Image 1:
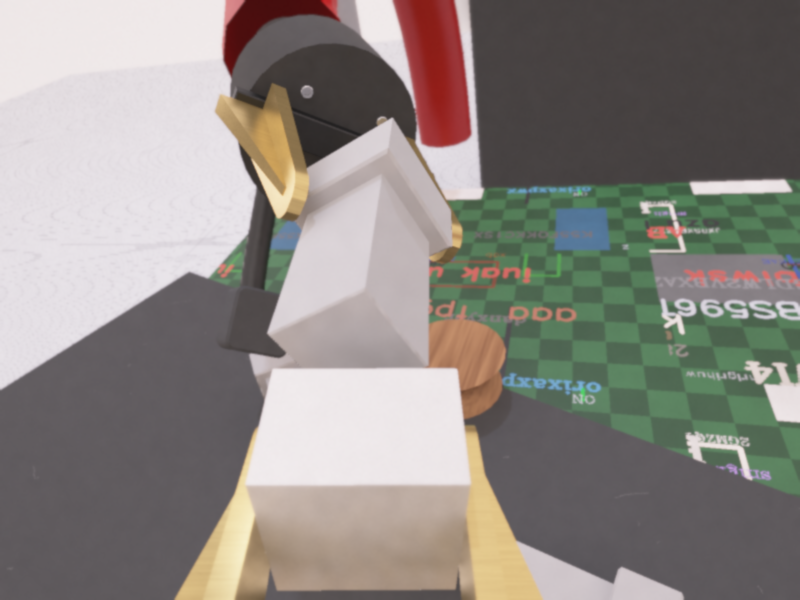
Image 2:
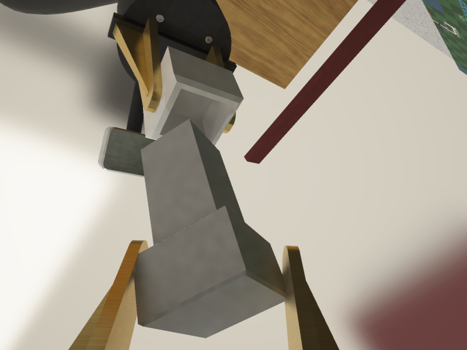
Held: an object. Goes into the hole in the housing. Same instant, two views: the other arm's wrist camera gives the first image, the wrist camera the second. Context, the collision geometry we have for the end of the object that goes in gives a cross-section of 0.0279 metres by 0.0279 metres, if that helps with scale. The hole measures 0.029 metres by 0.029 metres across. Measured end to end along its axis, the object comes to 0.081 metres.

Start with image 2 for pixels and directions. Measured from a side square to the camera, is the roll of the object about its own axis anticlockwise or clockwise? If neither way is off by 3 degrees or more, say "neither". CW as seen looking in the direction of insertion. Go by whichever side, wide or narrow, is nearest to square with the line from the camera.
Anticlockwise
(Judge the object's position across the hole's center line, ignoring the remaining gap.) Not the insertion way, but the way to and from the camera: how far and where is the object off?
5 mm too far from the camera
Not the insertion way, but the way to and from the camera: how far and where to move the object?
5 mm closer to the camera
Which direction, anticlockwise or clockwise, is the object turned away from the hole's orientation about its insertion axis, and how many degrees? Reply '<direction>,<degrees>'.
clockwise,32
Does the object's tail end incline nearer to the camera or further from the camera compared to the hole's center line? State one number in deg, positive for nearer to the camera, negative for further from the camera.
-2
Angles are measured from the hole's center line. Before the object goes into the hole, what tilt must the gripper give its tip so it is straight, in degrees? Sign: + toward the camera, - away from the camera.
-2°
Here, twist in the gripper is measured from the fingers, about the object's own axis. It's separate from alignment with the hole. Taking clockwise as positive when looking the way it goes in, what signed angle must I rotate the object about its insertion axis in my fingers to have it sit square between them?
30°
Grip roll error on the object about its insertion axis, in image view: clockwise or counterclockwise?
counterclockwise
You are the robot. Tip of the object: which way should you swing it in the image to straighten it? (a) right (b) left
a
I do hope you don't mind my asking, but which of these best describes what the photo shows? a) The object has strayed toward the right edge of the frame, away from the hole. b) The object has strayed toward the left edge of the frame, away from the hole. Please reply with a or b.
b
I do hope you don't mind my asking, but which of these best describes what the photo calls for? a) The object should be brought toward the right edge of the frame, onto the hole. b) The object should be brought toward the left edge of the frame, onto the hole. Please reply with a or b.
a
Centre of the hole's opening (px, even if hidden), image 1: [371, 422]
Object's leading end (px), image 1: [348, 351]
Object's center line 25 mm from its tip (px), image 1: [359, 287]
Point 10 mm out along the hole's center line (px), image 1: [373, 390]
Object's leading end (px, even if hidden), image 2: [181, 149]
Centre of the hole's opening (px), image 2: [196, 120]
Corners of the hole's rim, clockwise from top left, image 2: [181, 88], [233, 106], [209, 147], [159, 134]
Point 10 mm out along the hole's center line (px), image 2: [199, 133]
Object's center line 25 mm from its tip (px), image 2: [191, 187]
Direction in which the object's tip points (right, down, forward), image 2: [-0.27, -0.73, 0.63]
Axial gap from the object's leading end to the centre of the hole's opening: 13 mm
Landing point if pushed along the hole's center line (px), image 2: [178, 132]
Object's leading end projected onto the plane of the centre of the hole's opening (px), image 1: [345, 393]
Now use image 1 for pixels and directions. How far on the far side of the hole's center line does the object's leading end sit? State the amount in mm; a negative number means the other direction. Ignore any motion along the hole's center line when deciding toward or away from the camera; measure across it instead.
-10
